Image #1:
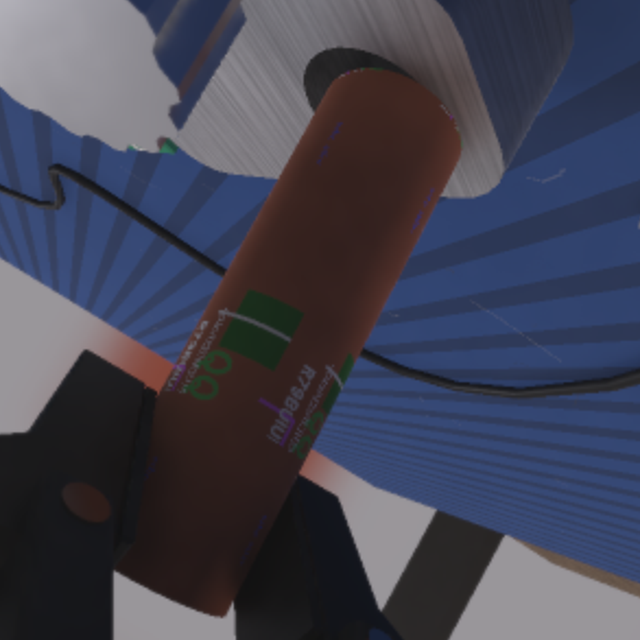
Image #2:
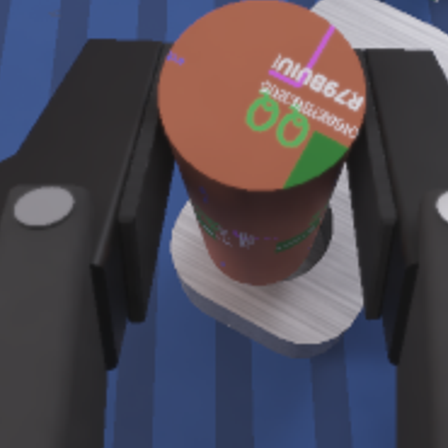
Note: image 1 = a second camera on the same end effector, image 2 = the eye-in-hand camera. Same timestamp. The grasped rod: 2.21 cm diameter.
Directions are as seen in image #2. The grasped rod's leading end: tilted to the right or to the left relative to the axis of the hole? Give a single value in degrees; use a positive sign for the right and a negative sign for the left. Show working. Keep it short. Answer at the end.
Leading end at (259, 229)
50 mm back along its center line: (262, 155)
If it were straight, that would be at (264, 127)
The difference has a component of 0.3 px to the left
At about 7.24 px/mm, that's 0.3 / 7.24 = 0.0 mm
Its back end leans asin(0.0 / 50) = 0° that way
=> 0
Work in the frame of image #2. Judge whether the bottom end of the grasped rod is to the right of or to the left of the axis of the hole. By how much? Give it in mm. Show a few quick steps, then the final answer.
Leading end at (259, 229), hole at (275, 222)
Gap along the axis ≈ 1.1 mm
Pushed straight in, it lands at (259, 230)
Its miss has a component of 14.5 px to the left
Scale that way ≈ 4.92 px/mm
Offset = 14.5 / 4.92 = 2.9 mm
=> 2.9 mm left
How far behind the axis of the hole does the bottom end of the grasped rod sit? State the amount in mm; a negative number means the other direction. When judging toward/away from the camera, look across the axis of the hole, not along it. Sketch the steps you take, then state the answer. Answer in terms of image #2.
Image #2: leading end at (259, 229), hole at (275, 222)
Image #1: leading end at (391, 130), hole at (373, 114)
Let g be the gap along the axis, d the offset away from image #2's camera, and s the offset to the right in image #2
s ≈ -2.9 mm
In image #2 it looks -1.6 mm out along the axis: 0.29 g + 0.96 d + 0.03 s = -1.6
In image #1 it looks 0.5 mm out along the axis: 0.85 g + 0.5 d - 0.17 s = 0.5
Solving: g = 1.1 mm, d = -1.9 mm
=> -1.9
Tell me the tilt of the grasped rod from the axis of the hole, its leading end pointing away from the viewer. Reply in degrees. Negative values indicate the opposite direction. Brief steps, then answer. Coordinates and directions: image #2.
Leading end at (259, 229)
50 mm back along its center line: (262, 155)
If it were straight, that would be at (264, 127)
The difference has a component of 27.3 px toward the viewer
At about 6.66 px/mm, that's 27.3 / 6.66 = 4.1 mm
Its back end leans asin(4.1 / 50) = 5° that way, so its leading end points away from the viewer
=> 5
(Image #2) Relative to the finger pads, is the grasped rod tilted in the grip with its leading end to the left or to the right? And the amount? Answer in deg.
0°
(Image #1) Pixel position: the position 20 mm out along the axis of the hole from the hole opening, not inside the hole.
(308, 227)
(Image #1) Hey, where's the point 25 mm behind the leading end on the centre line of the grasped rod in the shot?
(316, 271)
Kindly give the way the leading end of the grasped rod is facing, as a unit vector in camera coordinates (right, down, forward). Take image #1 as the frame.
[0.46, -0.88, 0.14]
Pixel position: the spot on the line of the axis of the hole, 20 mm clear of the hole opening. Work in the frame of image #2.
(278, 189)
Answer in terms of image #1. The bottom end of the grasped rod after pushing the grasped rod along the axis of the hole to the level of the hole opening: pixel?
(394, 124)
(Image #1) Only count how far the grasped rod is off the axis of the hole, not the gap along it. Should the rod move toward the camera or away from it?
away
